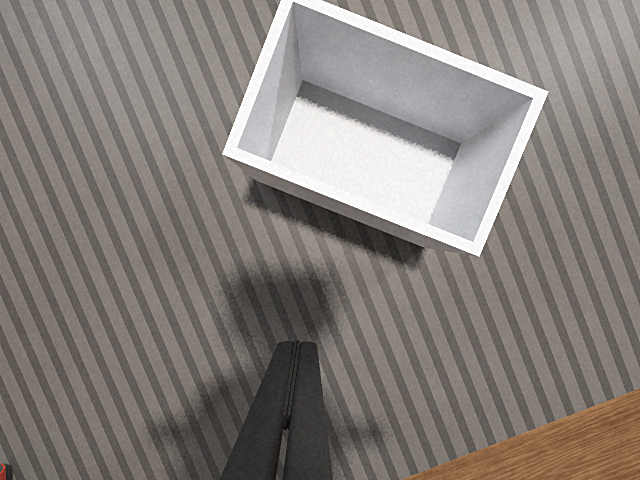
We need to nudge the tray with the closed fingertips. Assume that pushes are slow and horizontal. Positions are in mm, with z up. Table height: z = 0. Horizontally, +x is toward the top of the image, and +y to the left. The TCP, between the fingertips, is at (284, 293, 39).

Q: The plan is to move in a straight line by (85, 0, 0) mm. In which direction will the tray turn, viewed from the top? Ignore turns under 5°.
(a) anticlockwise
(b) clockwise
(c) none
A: b

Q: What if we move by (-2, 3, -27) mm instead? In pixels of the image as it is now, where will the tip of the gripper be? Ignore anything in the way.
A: (296, 328)

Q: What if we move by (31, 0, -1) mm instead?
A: (297, 274)

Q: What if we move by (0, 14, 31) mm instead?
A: (245, 388)

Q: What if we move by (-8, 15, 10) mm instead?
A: (255, 379)
